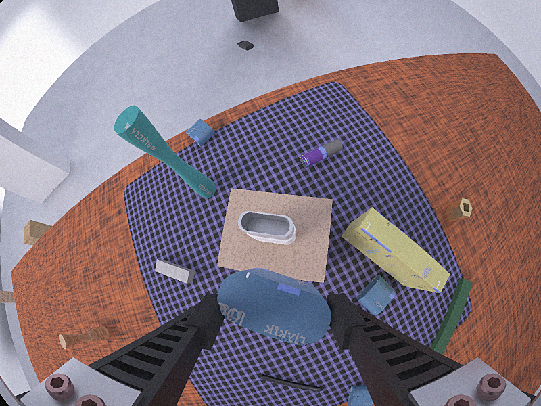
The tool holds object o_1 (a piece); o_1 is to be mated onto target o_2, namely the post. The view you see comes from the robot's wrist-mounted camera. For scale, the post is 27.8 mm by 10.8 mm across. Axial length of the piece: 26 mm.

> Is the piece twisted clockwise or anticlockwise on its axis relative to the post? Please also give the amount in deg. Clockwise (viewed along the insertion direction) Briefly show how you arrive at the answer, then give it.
Across its bottom, its midline runs from (241, 280) to (318, 306)
Matched to the post, that would run from (239, 287) to (320, 299)
So it's rolled about 11° clockwise
Answer: clockwise, 11°
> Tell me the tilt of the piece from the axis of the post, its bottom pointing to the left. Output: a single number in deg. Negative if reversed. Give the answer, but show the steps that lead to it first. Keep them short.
Bottom at (279, 294)
20 mm back along its center line: (274, 305)
If it were straight, that would be at (273, 305)
The difference has a component of 1.0 px to the right
At about 3.22 px/mm, that's 1.0 / 3.22 = 0.3 mm
Its back end leans asin(0.3 / 20) = 1° that way, so its bottom points to the left
Answer: 1
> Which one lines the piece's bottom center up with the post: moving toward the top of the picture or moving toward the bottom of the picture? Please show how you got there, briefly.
Bottom at (279, 294), post at (265, 223)
Gap along the axis ≈ 15.7 mm
Pushed straight on, it lands at (282, 289)
Its miss has a component of 65.8 px toward the bottom of the picture
Scale that way ≈ 2.06 px/mm
Offset = 65.8 / 2.06 = 31.9 mm
Answer: up
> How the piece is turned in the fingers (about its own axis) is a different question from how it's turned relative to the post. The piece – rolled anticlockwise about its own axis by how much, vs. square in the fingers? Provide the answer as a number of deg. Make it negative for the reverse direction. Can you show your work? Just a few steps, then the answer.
Across its bottom, its midline runs from (241, 280) to (318, 306)
Square in the fingers, that would run from (239, 293) to (321, 293)
So it's rolled about 19° clockwise
Answer: -19
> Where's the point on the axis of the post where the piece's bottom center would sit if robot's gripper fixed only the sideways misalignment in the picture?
(259, 217)
